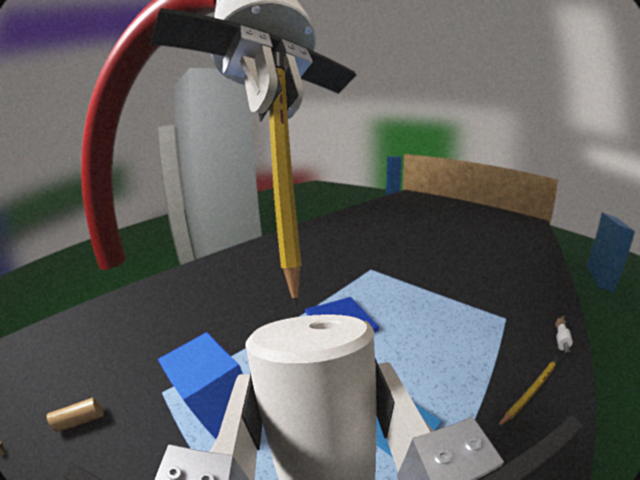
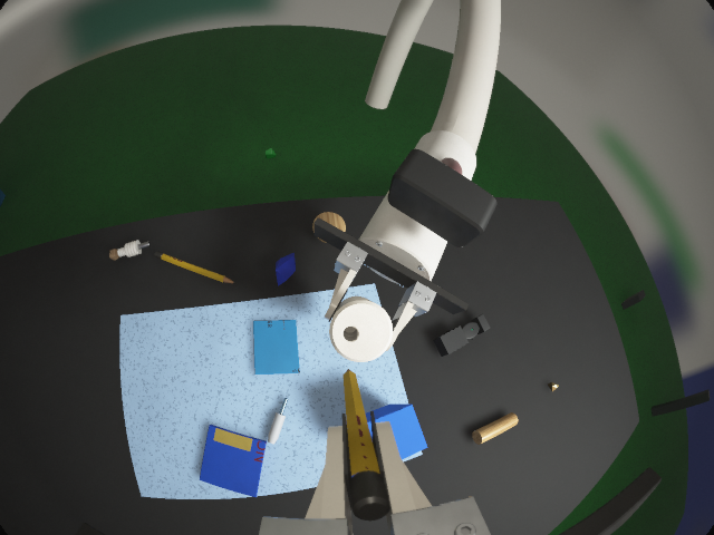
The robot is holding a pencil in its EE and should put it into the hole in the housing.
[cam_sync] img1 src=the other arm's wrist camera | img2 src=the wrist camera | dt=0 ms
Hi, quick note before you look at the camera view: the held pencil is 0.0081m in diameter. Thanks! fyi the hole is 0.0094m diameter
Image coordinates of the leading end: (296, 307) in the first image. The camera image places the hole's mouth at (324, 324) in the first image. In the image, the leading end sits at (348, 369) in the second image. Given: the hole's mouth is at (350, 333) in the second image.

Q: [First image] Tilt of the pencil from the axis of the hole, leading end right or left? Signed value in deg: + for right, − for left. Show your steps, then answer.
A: Leading end at (296, 307)
50 mm back along its center line: (283, 185)
If it were straight, that would be at (285, 186)
The difference has a component of 1.6 px left
At about 2.42 px/mm, that's 1.6 / 2.42 = 0.7 mm
Its back end leans asin(0.7 / 50) = 1° that way, so its leading end points right
Answer: 1
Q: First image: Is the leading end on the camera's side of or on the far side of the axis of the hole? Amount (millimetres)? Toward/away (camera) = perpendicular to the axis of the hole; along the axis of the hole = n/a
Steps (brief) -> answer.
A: Leading end at (296, 307), hole at (324, 324)
Gap along the axis ≈ 2.6 mm
Pushed straight in, it lands at (296, 313)
Its miss has a component of 13.8 px away from the camera
Scale that way ≈ 0.69 px/mm
Offset = 13.8 / 0.69 = 20.0 mm
Answer: far side, 20.0 mm
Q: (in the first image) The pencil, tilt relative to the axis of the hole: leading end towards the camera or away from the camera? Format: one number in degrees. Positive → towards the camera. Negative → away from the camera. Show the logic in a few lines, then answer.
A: If it were straight, the pencil would be seen about 78° from end-on
It's seen about 76° from end-on
Its back end leans 78 - 76 = 2° towards the camera, so its leading end points away from the camera
Answer: -2
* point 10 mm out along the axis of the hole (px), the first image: (321, 295)
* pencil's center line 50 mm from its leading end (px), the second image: (352, 398)
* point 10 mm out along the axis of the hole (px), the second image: (350, 336)
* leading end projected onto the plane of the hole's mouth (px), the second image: (348, 368)
